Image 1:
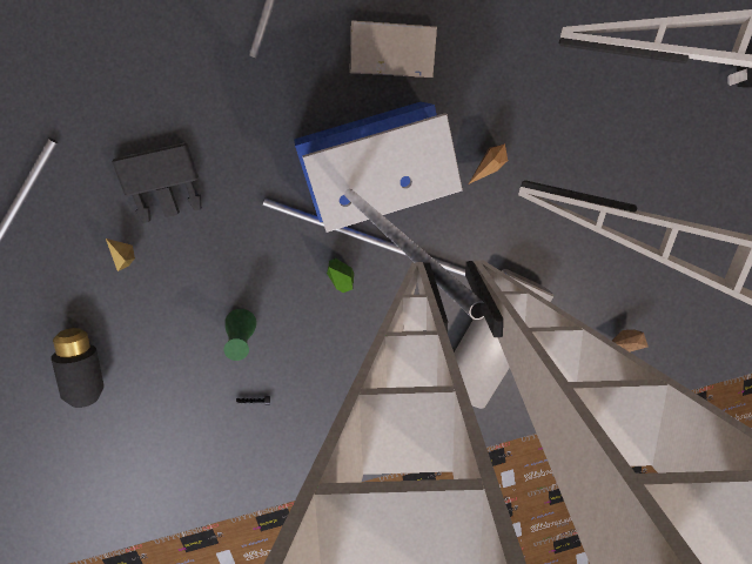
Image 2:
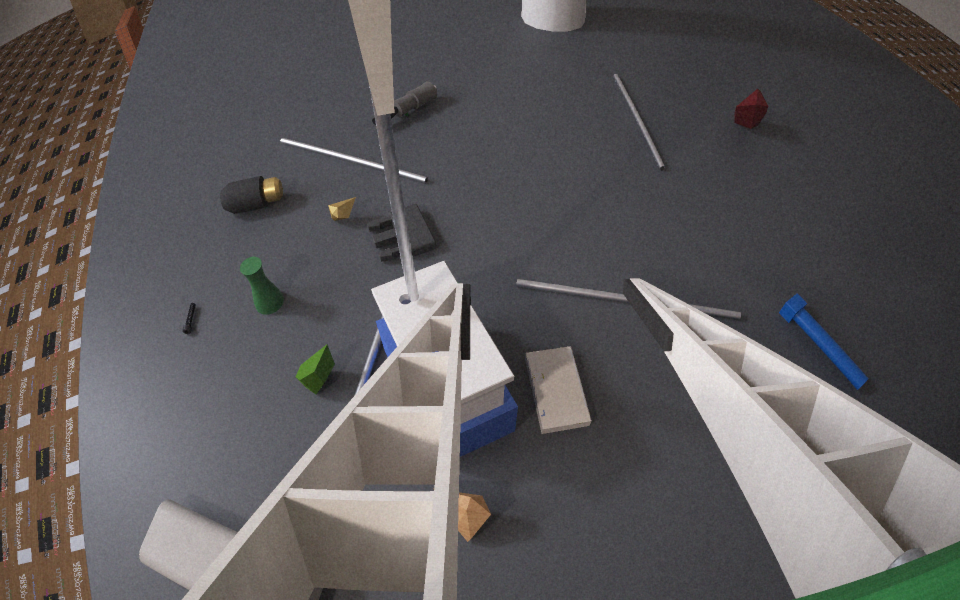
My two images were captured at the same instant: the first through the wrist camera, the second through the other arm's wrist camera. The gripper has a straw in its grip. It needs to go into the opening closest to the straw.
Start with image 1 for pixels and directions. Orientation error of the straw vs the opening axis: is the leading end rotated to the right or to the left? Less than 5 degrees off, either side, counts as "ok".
Left

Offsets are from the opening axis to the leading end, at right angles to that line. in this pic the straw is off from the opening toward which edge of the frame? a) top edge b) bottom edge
a

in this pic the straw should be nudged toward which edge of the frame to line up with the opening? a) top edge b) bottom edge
b
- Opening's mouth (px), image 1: (345, 200)
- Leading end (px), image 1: (349, 193)
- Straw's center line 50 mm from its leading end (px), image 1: (376, 217)
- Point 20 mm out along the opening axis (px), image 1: (350, 210)
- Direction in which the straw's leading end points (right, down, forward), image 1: [-0.26, -0.35, 0.90]
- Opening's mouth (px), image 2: (405, 299)
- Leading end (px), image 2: (413, 296)
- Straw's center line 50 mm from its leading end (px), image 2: (402, 232)
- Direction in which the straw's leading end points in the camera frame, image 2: [-0.01, 0.50, 0.86]
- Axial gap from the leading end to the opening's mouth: 3.1 mm
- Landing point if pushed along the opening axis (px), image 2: (414, 300)
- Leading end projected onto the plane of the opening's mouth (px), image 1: (348, 192)
